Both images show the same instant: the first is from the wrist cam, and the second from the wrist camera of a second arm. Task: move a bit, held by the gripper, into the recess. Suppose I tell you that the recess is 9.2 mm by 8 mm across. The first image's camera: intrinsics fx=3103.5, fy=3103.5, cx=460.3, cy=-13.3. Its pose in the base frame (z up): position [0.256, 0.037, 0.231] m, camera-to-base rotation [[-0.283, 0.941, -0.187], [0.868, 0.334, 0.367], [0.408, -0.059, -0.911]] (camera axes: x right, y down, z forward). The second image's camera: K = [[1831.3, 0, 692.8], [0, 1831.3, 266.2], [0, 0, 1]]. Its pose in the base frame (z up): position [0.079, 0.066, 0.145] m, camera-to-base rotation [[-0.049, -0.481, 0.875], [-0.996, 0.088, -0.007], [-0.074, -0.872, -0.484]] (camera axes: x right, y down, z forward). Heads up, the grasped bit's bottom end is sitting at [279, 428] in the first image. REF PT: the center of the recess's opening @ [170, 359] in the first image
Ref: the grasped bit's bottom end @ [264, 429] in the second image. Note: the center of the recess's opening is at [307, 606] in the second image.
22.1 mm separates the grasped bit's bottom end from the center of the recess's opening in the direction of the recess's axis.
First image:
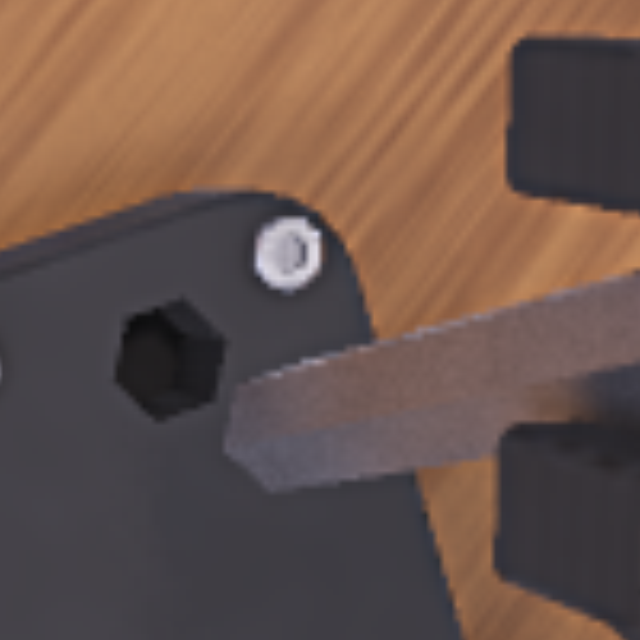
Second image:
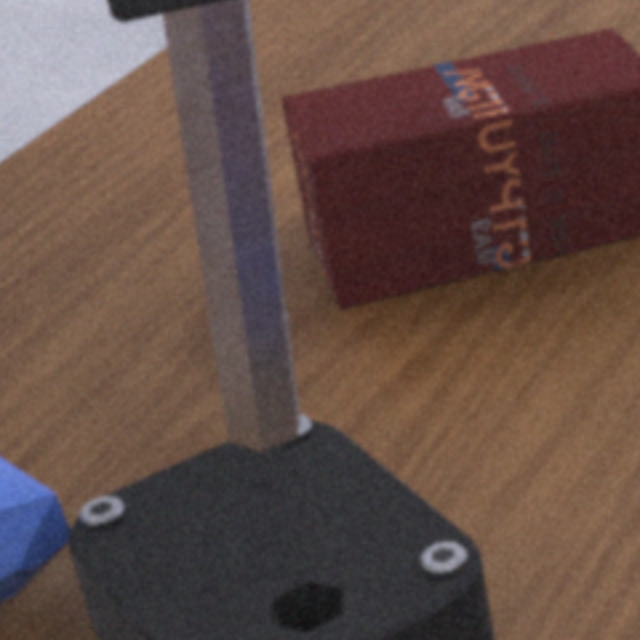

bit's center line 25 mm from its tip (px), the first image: [405, 401]
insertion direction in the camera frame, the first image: [-0.41, 0.06, 0.91]
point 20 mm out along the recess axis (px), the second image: [275, 461]
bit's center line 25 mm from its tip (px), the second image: [238, 240]
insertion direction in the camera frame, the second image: [0.07, 0.87, 0.48]
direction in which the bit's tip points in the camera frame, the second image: [-0.03, 0.82, 0.58]
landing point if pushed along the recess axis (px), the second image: [300, 589]
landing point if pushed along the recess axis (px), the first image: [172, 407]
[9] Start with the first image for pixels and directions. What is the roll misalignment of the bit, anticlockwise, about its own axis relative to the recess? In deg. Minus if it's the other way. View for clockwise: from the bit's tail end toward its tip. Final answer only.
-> -1
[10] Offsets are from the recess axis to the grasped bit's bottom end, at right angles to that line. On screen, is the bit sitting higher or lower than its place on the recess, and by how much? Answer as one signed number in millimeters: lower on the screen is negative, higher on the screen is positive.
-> -3 mm
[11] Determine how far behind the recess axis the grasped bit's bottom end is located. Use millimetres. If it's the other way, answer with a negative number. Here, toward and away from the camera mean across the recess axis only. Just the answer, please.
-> 1
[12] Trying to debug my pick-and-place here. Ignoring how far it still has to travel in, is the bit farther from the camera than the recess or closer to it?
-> Farther
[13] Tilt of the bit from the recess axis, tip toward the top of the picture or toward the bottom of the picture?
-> down
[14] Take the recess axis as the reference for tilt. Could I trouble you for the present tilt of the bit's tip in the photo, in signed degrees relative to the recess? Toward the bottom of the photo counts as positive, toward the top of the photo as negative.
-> +7°
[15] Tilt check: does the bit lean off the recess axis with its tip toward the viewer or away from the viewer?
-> away
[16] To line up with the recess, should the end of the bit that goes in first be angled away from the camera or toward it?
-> toward
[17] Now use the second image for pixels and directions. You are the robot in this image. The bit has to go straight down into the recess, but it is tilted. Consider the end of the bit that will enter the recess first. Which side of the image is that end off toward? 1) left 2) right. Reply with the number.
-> 1
